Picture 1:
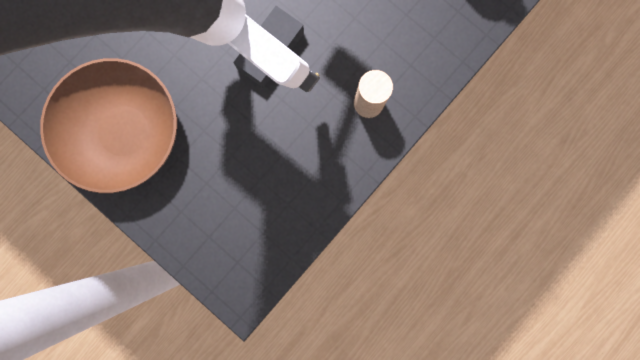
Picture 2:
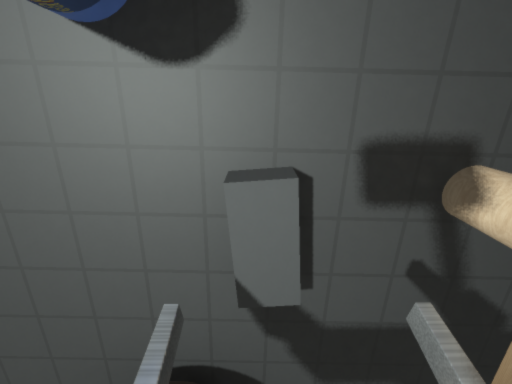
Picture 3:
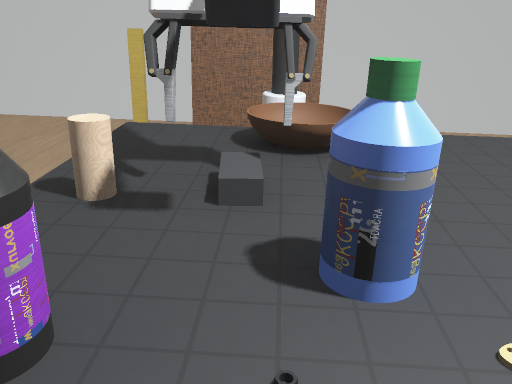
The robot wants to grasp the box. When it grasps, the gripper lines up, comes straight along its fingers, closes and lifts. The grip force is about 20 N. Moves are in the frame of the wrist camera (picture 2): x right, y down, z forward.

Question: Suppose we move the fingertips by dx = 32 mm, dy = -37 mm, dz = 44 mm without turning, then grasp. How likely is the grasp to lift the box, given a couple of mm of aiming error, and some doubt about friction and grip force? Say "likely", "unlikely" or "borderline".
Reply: unlikely
